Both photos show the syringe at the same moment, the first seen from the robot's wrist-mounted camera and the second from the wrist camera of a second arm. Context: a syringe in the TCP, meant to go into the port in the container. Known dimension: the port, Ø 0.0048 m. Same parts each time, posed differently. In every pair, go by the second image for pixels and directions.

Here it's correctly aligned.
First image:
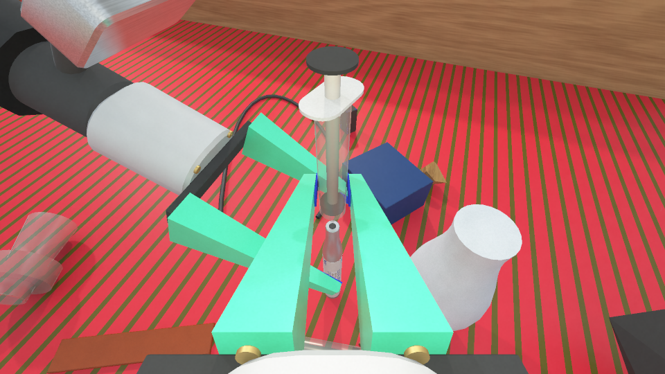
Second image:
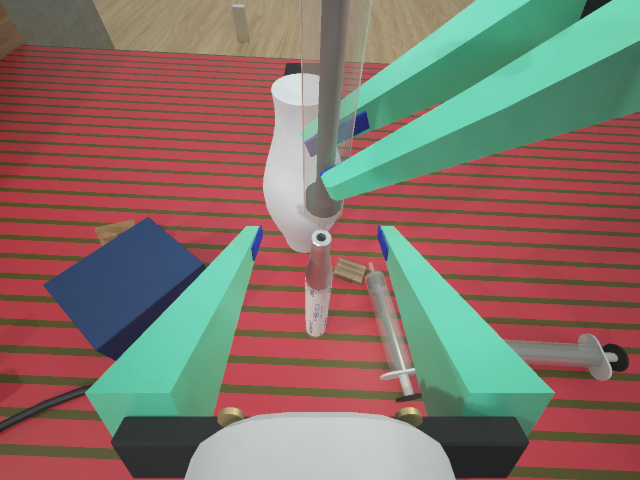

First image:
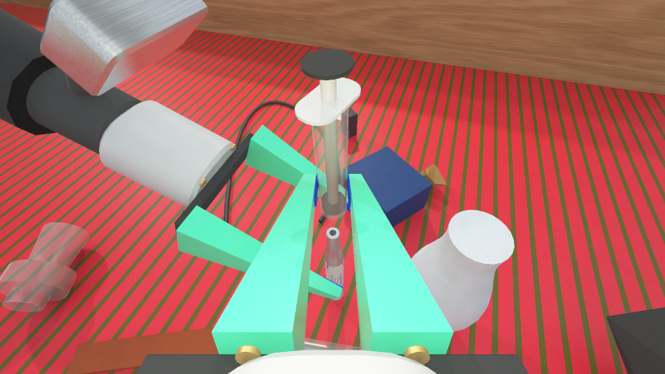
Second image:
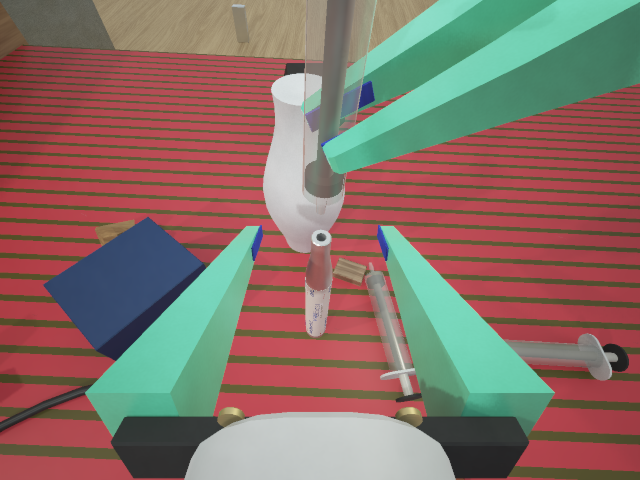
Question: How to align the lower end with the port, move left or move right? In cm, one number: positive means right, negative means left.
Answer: +0.09

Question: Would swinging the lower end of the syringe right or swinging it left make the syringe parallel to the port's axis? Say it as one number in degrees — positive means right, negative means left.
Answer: +1.7

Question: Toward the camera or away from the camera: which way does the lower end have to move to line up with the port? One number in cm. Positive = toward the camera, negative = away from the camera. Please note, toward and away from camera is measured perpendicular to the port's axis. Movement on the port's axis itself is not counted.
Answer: +0.10

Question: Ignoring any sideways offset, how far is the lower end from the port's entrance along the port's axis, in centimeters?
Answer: 1.64 cm

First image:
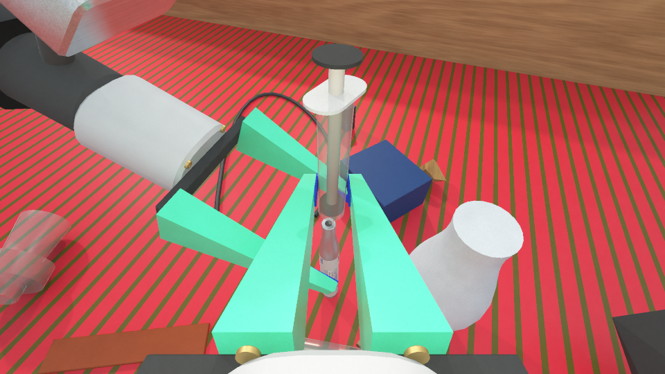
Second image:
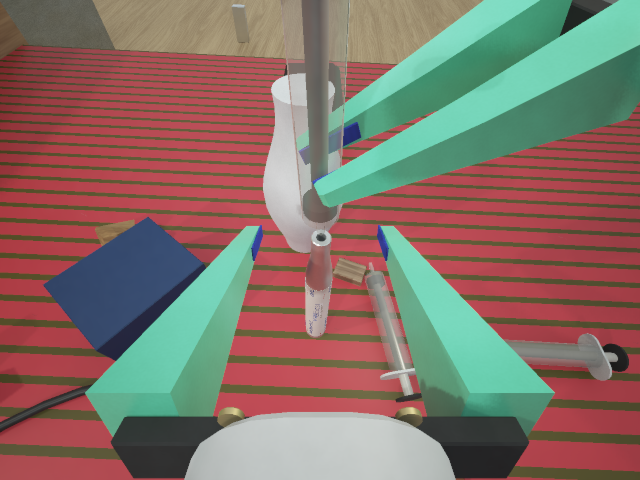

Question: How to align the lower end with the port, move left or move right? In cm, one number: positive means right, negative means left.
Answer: +0.03

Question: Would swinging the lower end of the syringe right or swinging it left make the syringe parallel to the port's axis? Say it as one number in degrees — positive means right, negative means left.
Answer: -3.0

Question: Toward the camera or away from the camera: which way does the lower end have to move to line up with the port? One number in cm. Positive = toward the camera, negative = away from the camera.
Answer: +0.15

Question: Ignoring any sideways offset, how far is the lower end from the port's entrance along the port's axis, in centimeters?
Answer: 0.17 cm

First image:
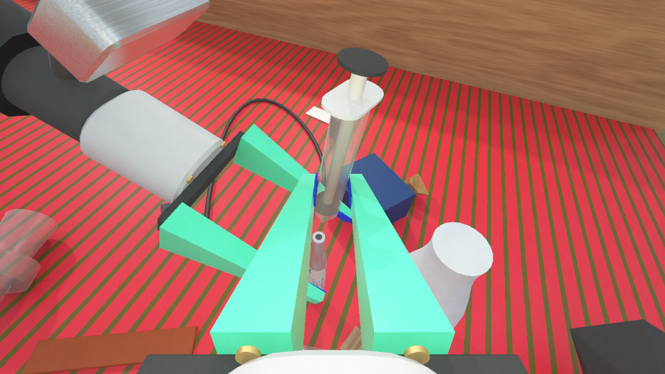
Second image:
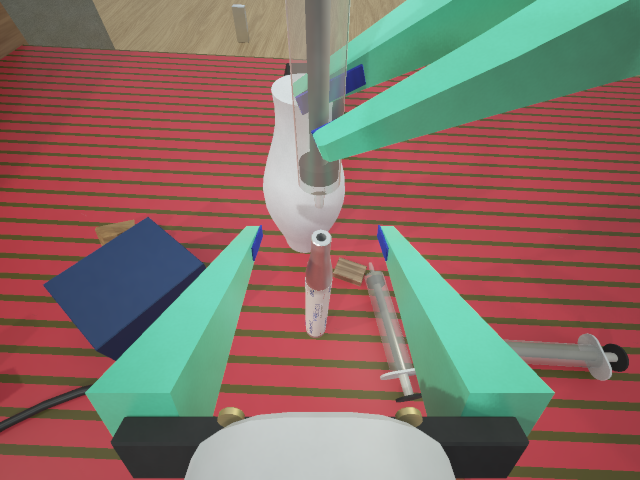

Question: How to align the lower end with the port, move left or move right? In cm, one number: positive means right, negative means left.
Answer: +0.16

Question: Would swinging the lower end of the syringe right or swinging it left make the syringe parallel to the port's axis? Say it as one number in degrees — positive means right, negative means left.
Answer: -2.4

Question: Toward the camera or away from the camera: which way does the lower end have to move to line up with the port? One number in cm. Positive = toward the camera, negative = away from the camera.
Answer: +0.15

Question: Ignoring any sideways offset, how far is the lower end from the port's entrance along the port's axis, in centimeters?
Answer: 1.94 cm

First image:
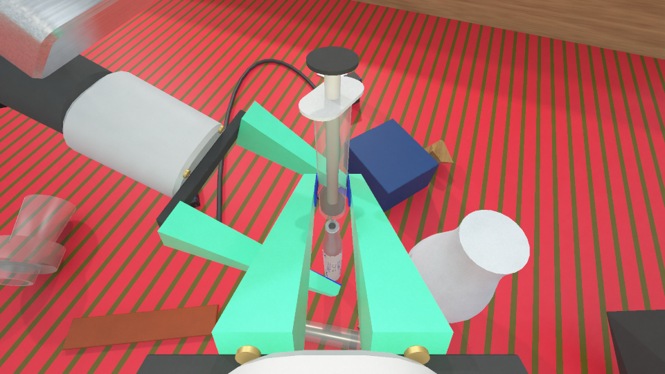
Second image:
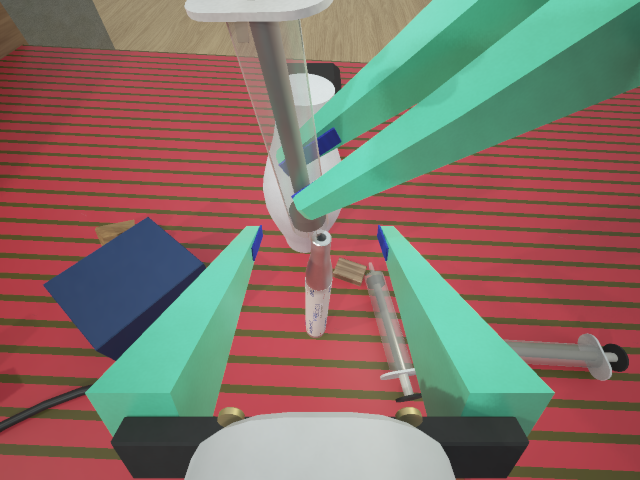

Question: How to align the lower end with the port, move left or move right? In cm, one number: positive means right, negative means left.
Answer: +0.36

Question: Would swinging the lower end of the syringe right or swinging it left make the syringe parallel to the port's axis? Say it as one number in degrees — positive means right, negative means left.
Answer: -8.1

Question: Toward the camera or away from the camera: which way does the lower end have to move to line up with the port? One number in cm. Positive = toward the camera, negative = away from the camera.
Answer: -0.12

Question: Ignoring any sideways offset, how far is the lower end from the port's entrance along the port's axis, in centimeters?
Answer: 0.04 cm
